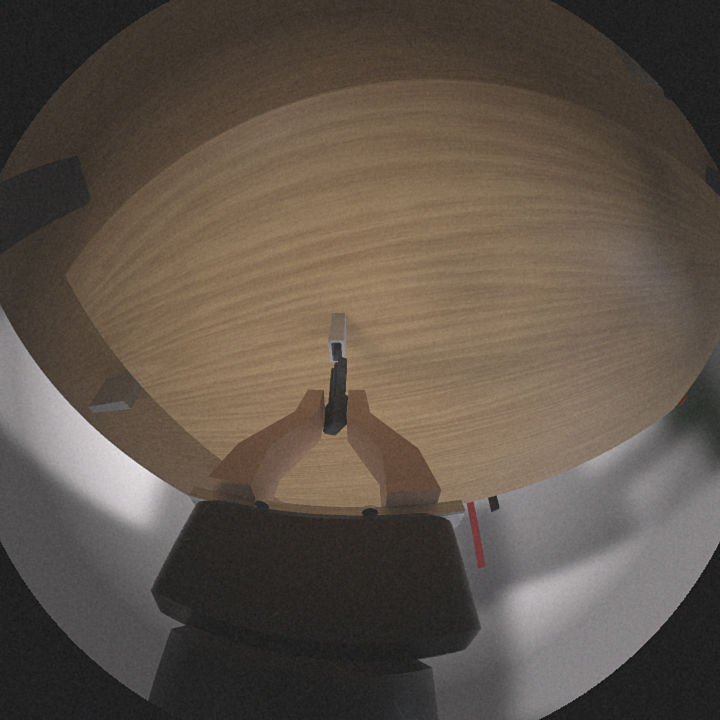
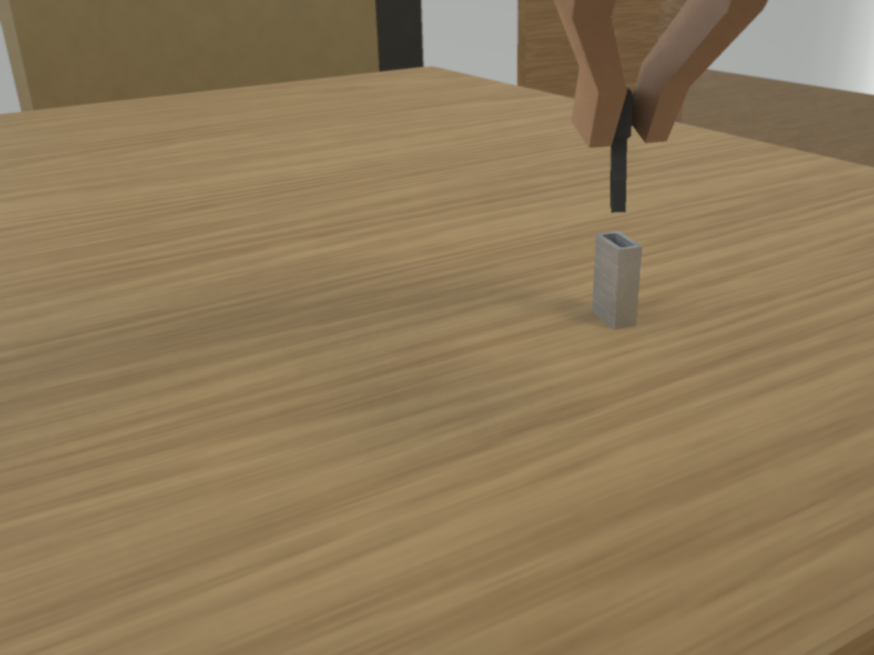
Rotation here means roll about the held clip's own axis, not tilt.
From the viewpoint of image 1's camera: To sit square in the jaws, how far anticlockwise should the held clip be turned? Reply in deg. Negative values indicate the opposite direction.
25
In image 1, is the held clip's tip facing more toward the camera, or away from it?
away
